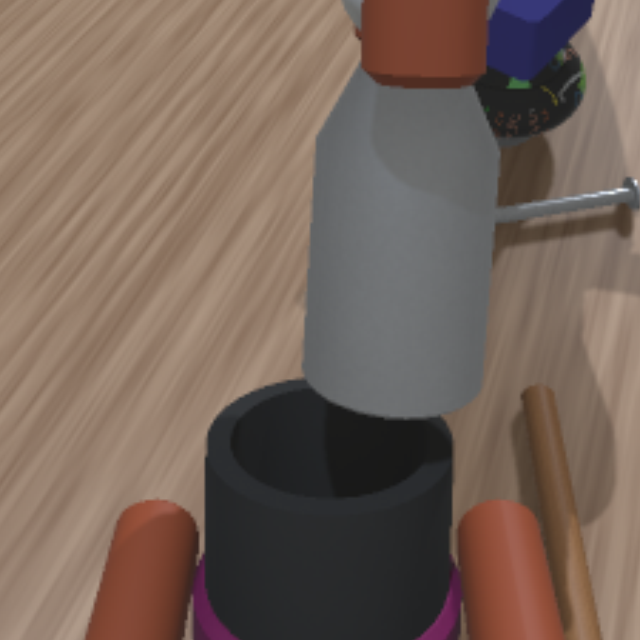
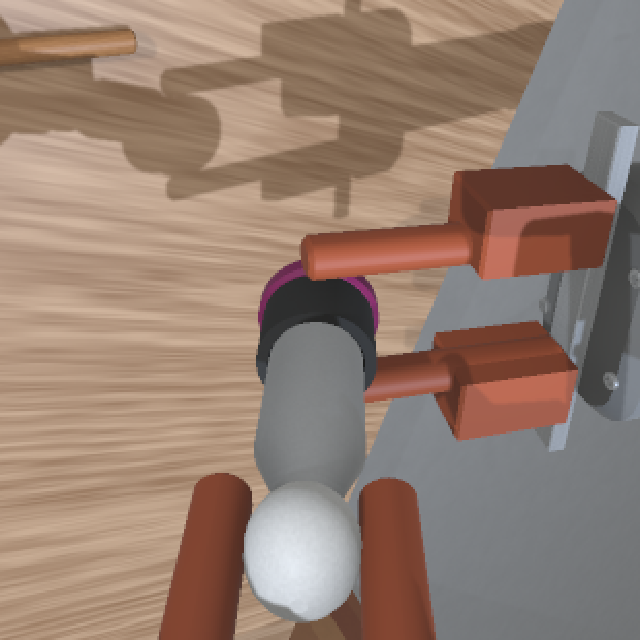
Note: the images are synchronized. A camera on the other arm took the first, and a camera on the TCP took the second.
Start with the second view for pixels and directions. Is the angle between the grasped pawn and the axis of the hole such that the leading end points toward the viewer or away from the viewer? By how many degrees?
away, 2°
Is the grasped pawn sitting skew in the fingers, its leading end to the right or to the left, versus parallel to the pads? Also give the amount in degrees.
right, 1°
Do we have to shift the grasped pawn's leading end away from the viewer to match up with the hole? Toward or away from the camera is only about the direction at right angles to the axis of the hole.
yes
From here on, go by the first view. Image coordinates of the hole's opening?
[330, 436]
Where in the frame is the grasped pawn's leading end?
[391, 374]
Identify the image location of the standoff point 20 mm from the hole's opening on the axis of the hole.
[333, 275]
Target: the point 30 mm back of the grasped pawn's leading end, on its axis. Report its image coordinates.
[408, 126]
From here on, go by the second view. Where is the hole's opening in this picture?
[316, 363]
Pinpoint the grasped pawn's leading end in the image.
[316, 361]
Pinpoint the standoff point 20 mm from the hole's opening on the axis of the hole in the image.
[313, 425]
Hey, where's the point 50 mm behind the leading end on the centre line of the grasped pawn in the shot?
[302, 558]
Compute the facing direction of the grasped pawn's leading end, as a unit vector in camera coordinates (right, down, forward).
[0.03, -0.31, 0.95]
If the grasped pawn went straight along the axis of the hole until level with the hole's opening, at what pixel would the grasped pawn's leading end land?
[317, 339]
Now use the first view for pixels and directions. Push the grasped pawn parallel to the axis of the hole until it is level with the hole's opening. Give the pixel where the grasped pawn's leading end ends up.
[389, 438]
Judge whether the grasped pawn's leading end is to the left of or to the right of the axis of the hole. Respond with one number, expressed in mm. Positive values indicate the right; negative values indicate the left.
7
